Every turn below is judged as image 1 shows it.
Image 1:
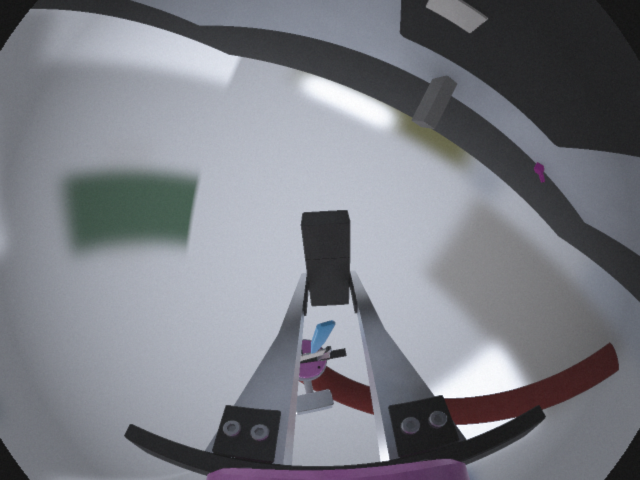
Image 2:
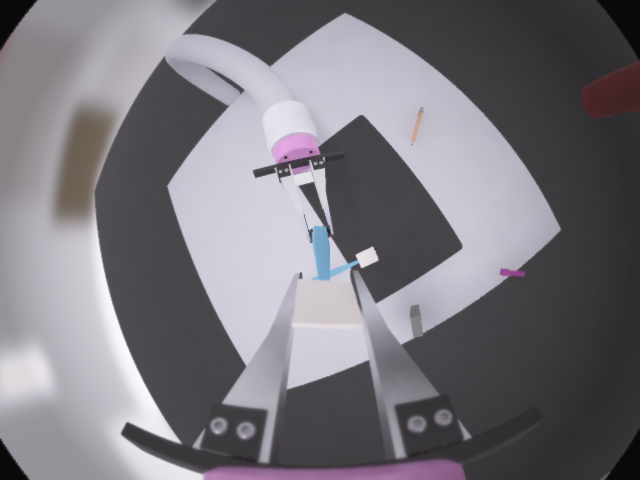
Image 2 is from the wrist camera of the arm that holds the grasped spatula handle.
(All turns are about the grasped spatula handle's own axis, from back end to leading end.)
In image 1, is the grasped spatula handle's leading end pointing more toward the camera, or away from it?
Toward
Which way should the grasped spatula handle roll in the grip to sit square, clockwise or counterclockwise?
Clockwise
